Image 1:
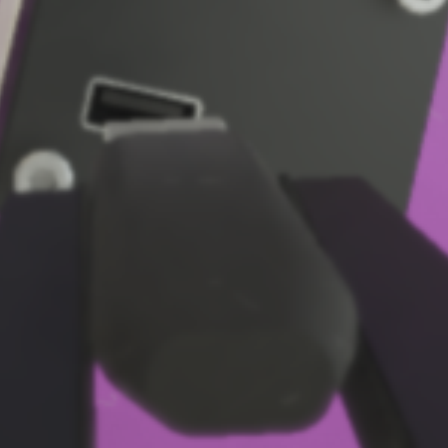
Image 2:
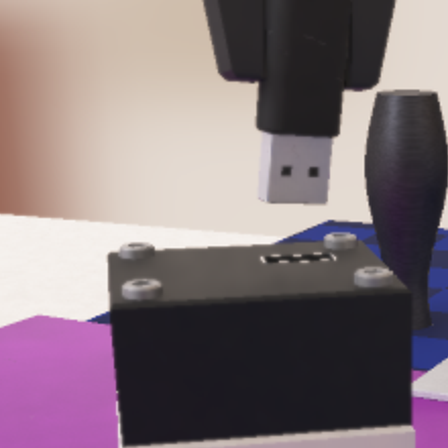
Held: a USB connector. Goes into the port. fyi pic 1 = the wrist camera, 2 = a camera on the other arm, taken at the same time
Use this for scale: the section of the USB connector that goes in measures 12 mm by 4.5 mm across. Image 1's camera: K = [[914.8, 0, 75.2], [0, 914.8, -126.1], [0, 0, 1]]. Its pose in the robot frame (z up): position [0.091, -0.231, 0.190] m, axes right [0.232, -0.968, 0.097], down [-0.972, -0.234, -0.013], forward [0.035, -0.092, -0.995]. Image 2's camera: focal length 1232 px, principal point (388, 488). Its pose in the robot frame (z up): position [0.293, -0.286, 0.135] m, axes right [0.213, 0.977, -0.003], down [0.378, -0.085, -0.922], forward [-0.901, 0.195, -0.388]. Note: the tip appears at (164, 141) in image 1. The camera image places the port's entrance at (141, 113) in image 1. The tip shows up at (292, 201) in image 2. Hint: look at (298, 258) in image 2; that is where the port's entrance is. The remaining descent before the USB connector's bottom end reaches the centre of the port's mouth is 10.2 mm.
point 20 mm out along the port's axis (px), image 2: (294, 145)
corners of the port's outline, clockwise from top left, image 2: (262, 257), (329, 253), (334, 259), (265, 263)

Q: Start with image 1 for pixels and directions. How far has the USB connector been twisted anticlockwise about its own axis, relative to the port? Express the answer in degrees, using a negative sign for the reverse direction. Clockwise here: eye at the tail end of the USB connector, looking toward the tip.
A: 16

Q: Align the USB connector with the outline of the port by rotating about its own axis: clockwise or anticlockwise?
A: clockwise
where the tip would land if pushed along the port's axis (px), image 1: (147, 116)
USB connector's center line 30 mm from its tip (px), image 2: (306, 24)
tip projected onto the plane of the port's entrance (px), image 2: (294, 258)

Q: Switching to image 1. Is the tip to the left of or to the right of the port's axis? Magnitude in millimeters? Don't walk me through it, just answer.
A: right, 1 mm
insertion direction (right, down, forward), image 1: [-0.10, 0.01, 1.00]
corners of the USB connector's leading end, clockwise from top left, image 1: (105, 122), (221, 117), (223, 160), (107, 165)
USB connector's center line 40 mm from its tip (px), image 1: (218, 312)

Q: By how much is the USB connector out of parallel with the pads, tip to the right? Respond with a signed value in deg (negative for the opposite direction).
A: 0

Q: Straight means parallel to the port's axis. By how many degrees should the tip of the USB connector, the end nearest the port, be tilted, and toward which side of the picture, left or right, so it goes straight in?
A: 7° to the left

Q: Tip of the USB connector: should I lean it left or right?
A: Left.

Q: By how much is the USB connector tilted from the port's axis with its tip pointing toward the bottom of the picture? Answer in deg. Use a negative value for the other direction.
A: 1
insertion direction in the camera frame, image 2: [0.00, 0.92, 0.39]

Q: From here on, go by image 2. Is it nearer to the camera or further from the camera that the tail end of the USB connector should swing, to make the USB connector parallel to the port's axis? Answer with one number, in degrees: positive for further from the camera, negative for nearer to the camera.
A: -1
